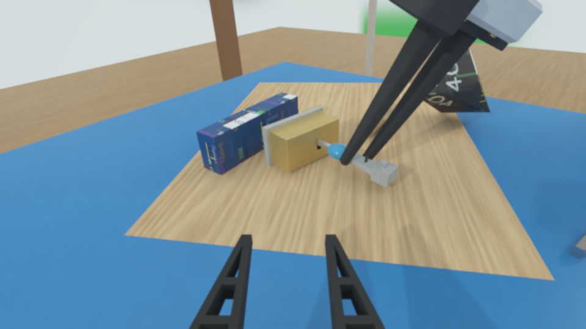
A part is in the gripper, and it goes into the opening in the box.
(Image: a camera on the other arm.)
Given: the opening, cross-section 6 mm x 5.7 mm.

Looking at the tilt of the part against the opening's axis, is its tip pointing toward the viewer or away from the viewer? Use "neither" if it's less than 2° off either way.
Toward

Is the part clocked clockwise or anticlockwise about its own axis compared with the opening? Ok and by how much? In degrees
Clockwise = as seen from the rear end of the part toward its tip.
Unclear from this view: probably between 13° clockwise and 46° anticlockwise. I'd look again from closer, or from another side.

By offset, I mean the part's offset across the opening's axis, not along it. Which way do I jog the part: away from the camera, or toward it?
away

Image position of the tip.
[319, 142]

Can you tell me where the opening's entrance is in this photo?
[319, 146]

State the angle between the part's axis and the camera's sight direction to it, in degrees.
59°

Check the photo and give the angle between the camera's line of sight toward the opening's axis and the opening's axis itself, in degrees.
50°

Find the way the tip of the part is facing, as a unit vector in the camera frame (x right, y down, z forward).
[-0.73, -0.40, 0.55]

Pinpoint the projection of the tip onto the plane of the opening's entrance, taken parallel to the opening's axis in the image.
[318, 141]
